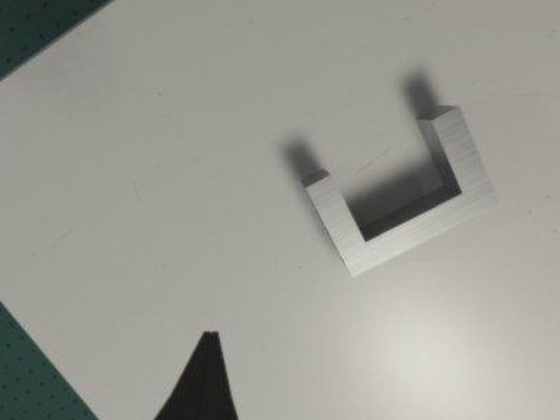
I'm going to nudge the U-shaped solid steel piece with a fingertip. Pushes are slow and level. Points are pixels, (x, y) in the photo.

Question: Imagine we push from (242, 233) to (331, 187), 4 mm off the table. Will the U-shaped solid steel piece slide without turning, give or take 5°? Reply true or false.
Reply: false
